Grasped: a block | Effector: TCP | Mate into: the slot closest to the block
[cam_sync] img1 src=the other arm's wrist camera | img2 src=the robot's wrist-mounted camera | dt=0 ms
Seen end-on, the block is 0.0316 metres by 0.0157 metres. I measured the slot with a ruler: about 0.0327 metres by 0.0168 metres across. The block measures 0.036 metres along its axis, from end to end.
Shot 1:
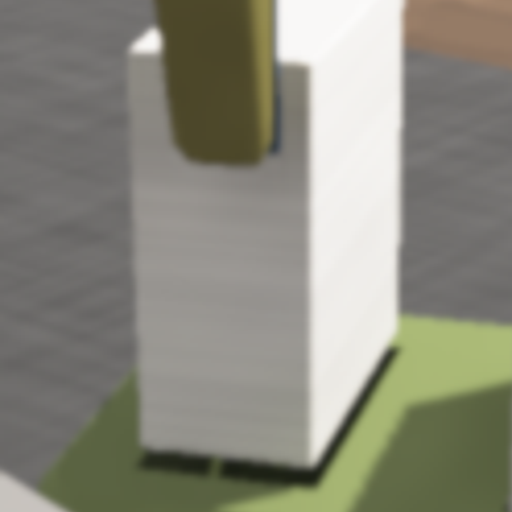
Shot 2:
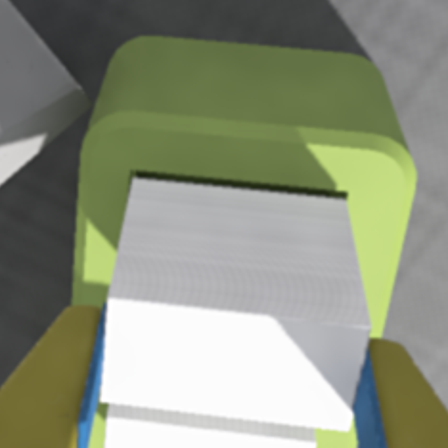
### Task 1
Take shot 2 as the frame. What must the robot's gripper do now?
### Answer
It's lined up and straight, so slide it straight in.
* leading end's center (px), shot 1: [275, 387]
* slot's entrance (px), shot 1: [275, 404]
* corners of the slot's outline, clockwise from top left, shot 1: [239, 330], [402, 347], [316, 490], [133, 468]
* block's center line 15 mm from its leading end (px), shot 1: [274, 236]
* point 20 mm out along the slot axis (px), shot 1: [273, 202]
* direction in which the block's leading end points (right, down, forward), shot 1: [0.01, 0.90, 0.44]
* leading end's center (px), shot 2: [232, 234]
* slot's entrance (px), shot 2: [231, 229]
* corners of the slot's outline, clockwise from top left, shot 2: [130, 169], [348, 191], [329, 288], [122, 265]
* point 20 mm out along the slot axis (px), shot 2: [230, 294]
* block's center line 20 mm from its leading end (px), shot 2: [231, 300]
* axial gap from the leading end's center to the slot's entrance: 2 mm
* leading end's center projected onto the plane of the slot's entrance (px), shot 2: [232, 229]
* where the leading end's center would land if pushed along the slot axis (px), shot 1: [275, 404]
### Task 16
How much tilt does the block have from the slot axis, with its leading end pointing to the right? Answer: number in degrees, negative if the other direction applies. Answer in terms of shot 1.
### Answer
0
